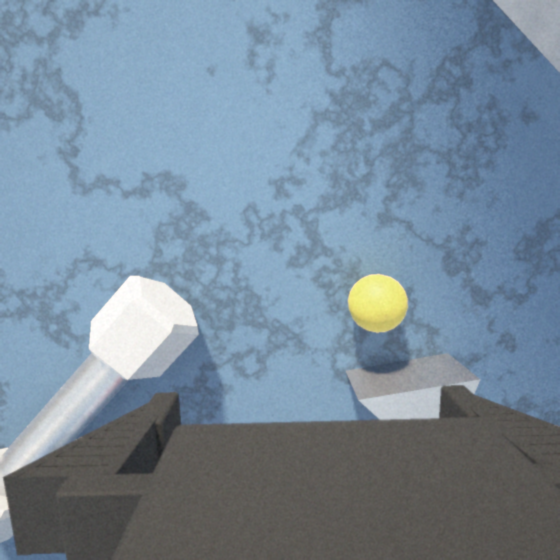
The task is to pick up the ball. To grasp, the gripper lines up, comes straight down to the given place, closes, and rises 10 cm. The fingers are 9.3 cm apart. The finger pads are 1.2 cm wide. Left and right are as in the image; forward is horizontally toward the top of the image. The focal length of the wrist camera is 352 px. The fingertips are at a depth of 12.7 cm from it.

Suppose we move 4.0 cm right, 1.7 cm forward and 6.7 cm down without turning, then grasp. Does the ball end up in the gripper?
Yes
